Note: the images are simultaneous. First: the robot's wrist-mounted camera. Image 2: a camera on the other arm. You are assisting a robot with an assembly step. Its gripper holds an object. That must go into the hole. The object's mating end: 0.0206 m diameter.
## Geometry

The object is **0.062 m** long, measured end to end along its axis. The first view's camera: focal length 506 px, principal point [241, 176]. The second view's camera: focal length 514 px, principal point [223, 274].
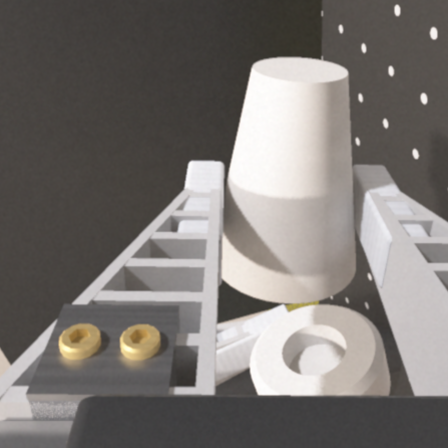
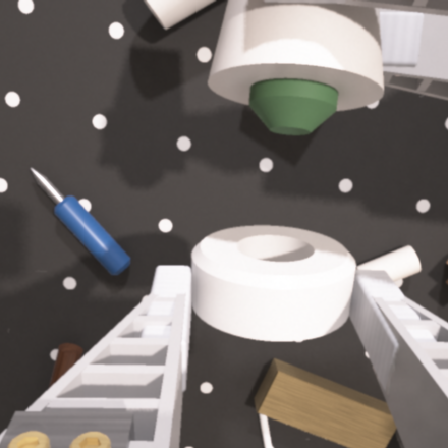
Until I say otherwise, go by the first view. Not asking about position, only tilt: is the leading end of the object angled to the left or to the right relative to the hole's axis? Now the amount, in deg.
17.6 deg left
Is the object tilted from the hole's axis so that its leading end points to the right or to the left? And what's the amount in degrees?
17.6 deg left
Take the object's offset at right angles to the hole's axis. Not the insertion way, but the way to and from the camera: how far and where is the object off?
1.4 mm too close to the camera
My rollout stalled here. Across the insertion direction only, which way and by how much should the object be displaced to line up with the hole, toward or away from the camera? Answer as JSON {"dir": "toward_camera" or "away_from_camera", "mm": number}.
{"dir": "away_from_camera", "mm": 1.4}
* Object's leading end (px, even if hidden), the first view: [281, 281]
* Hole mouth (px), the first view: [313, 349]
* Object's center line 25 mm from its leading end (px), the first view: [287, 206]
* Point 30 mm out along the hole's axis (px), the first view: [292, 276]
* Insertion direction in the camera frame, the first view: [0.27, 0.86, 0.44]
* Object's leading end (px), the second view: [289, 131]
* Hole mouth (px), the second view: [275, 247]
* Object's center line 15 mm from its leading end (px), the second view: [296, 65]
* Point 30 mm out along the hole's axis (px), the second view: [283, 131]
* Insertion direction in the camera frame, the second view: [-0.03, 0.92, 0.39]
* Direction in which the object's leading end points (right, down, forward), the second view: [-0.09, 0.99, 0.10]
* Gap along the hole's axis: 30.7 mm
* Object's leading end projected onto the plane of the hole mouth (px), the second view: [280, 252]
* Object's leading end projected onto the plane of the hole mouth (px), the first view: [303, 355]
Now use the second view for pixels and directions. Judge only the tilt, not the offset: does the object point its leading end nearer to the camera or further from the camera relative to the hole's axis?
Nearer
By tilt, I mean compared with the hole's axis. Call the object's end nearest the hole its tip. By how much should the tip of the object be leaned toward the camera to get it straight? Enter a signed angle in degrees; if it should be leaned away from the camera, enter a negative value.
-17.6°
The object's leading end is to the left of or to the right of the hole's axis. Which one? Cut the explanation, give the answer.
Right
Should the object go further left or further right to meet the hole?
left
